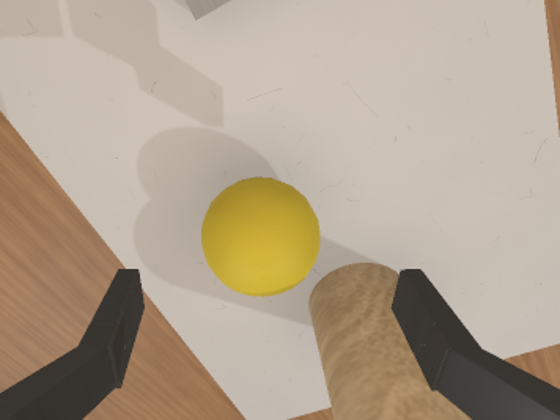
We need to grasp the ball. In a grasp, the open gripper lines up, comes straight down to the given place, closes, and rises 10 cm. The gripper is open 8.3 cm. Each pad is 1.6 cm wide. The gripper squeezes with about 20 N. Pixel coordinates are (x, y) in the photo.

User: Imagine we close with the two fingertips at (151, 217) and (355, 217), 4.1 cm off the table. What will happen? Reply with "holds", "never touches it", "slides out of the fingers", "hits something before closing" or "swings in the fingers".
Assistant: slides out of the fingers
